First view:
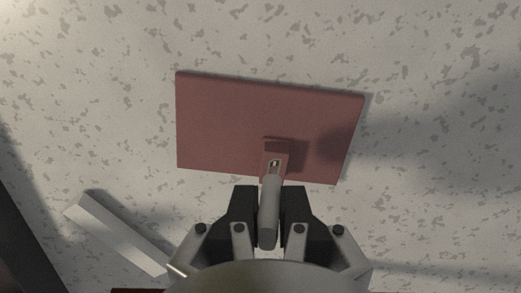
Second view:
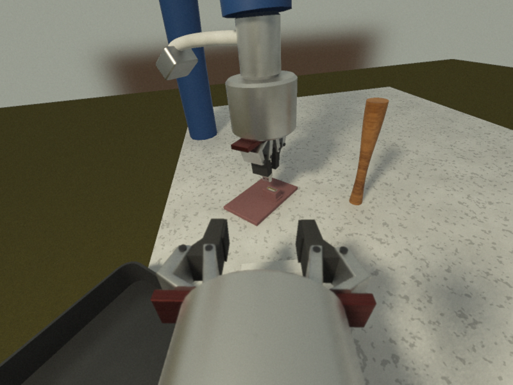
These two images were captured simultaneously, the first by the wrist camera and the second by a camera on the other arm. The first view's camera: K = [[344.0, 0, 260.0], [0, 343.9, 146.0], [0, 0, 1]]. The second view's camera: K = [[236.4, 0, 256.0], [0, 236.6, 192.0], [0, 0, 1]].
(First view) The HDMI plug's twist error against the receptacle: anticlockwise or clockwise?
The twist error is anticlockwise.
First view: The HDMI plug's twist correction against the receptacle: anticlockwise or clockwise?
The twist correction is clockwise.
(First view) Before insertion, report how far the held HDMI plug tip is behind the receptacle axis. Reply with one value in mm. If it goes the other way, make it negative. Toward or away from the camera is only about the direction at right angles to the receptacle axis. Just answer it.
-6.8
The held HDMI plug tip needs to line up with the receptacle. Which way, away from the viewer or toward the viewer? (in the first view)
away
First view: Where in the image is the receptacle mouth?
[273, 169]
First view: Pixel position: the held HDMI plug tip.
[272, 176]
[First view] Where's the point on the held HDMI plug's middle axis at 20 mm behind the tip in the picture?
[270, 202]
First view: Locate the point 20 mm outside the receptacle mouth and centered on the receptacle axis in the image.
[273, 194]
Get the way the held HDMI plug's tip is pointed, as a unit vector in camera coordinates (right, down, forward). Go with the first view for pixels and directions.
[0.09, -0.57, 0.82]
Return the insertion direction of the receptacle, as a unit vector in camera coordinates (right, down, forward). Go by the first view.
[0.03, -0.58, 0.81]
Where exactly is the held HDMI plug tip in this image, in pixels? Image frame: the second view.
[267, 180]
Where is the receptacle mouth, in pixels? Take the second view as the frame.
[271, 189]
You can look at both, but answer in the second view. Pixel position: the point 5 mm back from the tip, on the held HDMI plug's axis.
[266, 177]
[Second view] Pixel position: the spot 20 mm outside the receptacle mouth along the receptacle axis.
[271, 177]
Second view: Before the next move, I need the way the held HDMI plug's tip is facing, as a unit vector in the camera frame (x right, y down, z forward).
[0.12, 0.78, 0.62]
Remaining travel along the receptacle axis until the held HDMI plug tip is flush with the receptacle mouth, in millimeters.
13.3 mm
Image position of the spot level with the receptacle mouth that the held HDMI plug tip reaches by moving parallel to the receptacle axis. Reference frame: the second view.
[267, 188]
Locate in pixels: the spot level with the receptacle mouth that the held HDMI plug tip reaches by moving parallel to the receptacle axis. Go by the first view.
[272, 160]
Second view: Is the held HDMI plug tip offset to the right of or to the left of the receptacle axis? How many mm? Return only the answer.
6.1 mm left
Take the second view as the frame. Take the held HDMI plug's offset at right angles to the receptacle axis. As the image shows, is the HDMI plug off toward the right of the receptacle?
No
